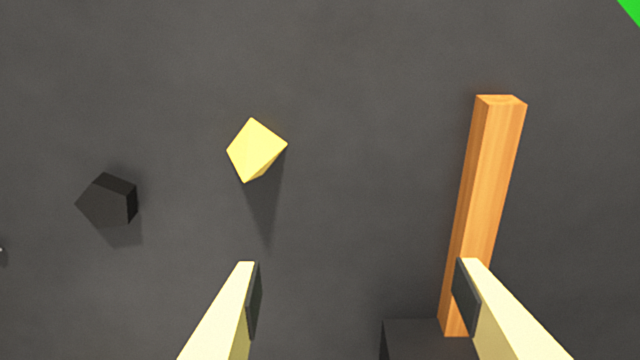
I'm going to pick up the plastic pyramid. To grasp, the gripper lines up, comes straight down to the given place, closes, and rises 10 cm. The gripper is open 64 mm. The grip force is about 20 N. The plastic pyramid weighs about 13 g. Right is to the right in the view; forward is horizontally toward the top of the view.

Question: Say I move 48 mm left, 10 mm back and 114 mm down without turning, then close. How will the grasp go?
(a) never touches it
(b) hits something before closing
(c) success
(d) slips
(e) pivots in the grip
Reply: c

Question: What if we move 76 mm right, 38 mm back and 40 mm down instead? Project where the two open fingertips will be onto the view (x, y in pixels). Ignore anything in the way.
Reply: [439, 281] and [576, 279]

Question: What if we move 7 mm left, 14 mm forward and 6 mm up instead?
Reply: [232, 255] and [443, 252]

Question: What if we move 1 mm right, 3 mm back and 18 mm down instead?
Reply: [271, 250] and [440, 247]

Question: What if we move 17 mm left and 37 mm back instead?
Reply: [222, 352] and [392, 350]
